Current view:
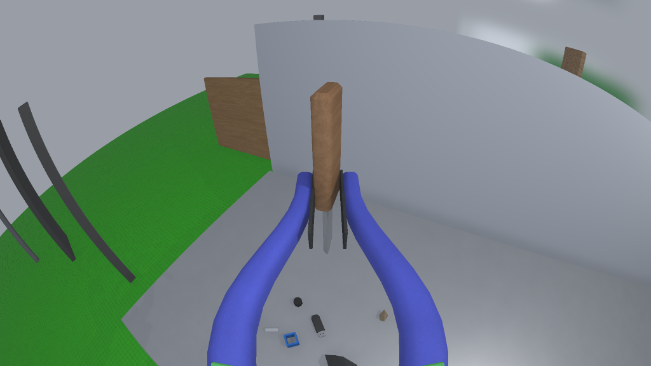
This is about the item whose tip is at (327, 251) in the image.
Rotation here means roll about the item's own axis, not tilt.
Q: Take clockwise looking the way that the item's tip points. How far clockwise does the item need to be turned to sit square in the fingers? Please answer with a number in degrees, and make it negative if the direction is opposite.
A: -15

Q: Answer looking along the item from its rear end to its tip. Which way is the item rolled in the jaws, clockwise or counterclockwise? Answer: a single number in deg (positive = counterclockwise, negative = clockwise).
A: -15

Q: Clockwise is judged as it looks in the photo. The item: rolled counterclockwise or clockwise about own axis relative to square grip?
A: Clockwise

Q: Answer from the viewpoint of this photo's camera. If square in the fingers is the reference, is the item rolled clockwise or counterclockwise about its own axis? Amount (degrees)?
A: Clockwise, 15 degrees
